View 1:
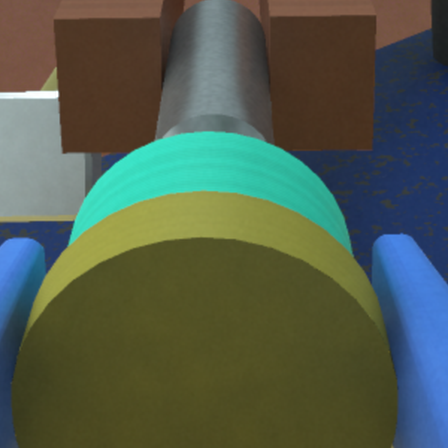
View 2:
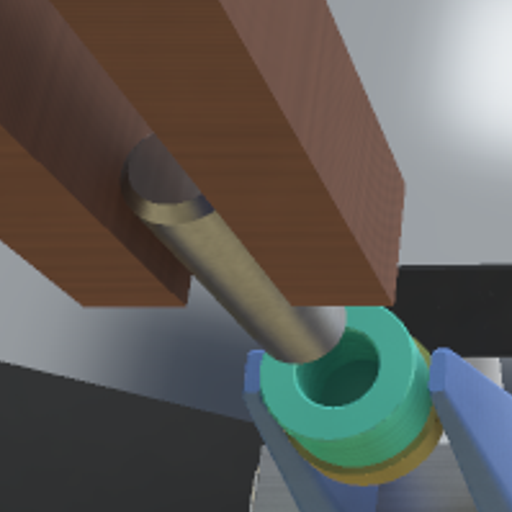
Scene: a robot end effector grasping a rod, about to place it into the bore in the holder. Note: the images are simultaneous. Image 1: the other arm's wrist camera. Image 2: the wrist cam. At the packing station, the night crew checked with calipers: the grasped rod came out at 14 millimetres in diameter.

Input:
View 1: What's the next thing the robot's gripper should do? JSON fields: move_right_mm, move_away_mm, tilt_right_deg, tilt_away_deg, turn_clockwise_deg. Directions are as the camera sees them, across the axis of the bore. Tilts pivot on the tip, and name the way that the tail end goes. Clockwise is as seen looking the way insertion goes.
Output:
{"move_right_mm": 0.0, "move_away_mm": 0.0, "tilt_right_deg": 0, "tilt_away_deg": 0, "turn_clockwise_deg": 0}
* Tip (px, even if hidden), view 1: (213,178)
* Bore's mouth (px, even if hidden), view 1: (210,259)
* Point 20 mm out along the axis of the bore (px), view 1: (213,172)
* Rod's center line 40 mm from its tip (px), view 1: (217,59)
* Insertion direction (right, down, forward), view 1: [0.00, 0.33, -0.94]
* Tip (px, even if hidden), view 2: (304,326)
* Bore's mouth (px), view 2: (337,367)
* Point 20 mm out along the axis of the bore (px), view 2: (301,322)
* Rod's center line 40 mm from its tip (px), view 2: (203,200)
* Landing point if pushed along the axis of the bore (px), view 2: (337,367)
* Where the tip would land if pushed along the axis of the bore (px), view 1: (210,259)
